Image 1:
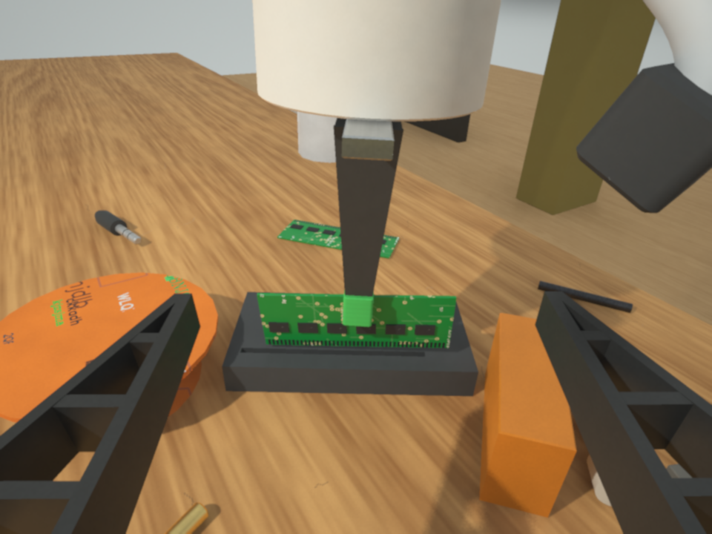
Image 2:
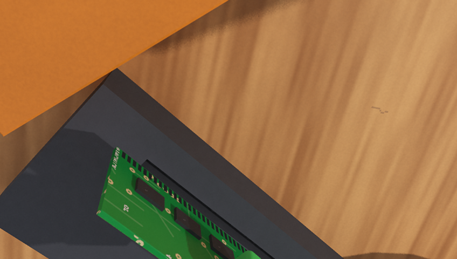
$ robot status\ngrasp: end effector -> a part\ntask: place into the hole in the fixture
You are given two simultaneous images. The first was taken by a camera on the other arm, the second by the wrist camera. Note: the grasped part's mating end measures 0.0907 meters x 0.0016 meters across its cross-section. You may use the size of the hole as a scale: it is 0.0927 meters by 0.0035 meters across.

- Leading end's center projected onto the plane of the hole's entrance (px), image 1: [356, 352]
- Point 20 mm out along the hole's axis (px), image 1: [333, 320]
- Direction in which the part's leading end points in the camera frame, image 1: [0.01, 0.79, 0.62]
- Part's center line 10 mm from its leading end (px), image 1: [356, 331]
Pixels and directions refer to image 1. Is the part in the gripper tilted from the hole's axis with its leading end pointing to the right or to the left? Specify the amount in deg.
Right, 3 deg
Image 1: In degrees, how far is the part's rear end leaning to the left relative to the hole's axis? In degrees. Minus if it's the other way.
3
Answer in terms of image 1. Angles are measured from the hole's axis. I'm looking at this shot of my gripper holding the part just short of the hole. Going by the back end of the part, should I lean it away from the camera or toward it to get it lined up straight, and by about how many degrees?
Away from the camera, 6°
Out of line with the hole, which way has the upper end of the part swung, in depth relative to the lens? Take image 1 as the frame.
Toward the lens
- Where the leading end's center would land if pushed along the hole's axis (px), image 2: [224, 225]
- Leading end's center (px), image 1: [356, 345]
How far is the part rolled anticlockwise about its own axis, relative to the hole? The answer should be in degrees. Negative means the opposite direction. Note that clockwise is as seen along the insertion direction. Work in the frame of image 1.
-2
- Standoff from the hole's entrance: 5 mm
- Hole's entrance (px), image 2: [248, 244]
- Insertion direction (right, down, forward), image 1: [-0.03, 0.85, 0.53]
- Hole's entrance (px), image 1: [333, 352]
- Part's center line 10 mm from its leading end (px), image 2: [228, 254]
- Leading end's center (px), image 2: [224, 234]
